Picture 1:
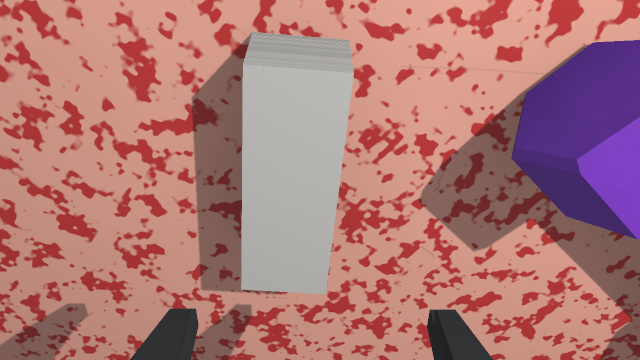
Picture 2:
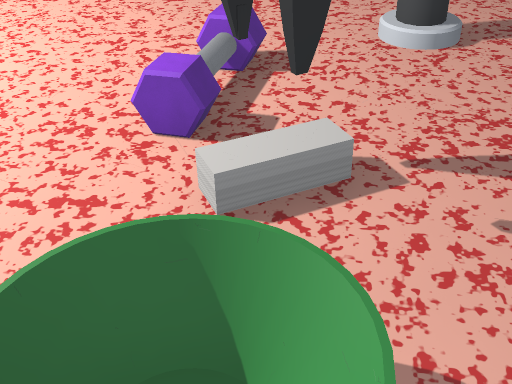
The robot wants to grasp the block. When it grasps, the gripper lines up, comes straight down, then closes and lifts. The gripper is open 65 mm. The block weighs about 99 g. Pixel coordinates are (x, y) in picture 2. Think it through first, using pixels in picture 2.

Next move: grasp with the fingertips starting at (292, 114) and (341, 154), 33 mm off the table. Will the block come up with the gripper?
Way in: clear.
Between the pads: nothing. They close 2 mm short of it.
Answer: No
